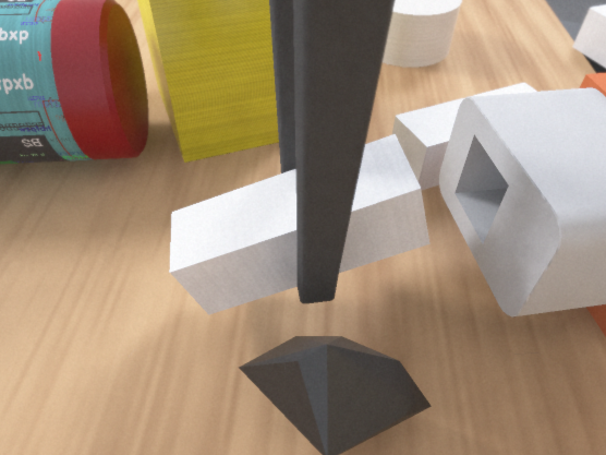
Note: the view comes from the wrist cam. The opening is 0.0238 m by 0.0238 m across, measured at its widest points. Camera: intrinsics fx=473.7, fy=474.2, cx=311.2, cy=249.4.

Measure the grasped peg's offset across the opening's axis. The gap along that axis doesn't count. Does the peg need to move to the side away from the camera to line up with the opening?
Yes
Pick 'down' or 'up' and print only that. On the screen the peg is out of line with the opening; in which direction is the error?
up
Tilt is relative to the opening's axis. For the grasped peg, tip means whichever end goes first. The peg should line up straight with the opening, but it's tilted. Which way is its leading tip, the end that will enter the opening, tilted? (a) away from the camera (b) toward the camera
b
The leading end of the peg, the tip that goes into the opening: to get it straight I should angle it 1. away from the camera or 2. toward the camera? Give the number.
1
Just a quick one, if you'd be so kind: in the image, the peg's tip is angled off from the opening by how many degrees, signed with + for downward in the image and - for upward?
-13°
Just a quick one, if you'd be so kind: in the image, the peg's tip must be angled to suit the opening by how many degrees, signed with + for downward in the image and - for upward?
+13°
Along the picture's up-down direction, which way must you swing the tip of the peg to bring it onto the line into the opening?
Downward
